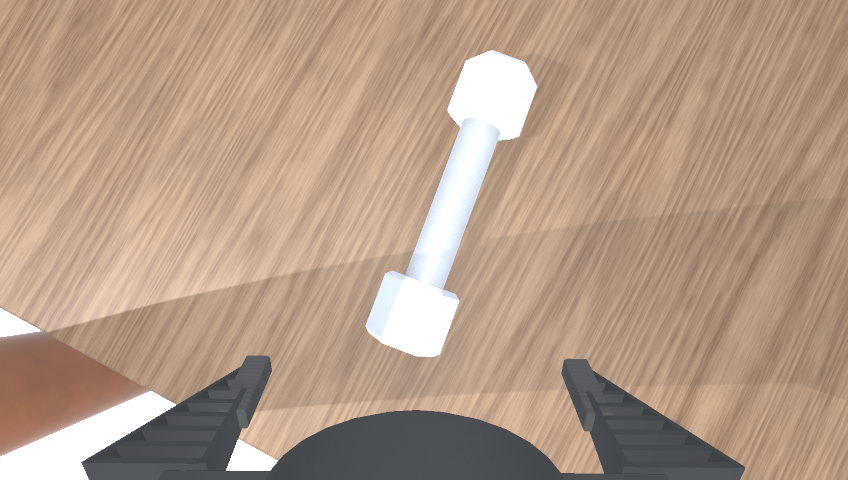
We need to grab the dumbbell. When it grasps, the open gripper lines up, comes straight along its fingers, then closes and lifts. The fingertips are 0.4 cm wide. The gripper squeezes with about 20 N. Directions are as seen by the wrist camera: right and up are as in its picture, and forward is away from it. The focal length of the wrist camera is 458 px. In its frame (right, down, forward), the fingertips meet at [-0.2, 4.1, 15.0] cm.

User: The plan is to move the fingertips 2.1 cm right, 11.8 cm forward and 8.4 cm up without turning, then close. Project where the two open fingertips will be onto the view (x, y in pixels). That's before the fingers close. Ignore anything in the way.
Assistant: [375, 165] and [538, 167]

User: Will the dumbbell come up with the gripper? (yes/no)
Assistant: no

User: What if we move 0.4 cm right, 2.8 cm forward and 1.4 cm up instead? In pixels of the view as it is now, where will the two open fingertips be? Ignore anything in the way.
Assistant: [306, 306] and [551, 309]

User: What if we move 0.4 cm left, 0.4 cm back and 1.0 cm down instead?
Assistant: [255, 399] and [554, 401]

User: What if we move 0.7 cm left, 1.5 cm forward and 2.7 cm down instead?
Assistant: [266, 426] and [530, 428]

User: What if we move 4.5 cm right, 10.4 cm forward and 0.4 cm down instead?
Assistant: [415, 319] and [586, 321]

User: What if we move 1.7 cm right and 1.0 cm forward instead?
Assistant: [329, 355] and [600, 358]

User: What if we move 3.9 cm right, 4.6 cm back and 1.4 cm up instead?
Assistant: [378, 358] and [796, 362]

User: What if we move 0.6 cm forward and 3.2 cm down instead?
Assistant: [277, 452] and [556, 454]

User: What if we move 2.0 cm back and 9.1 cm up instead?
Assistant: [248, 60] and [582, 66]
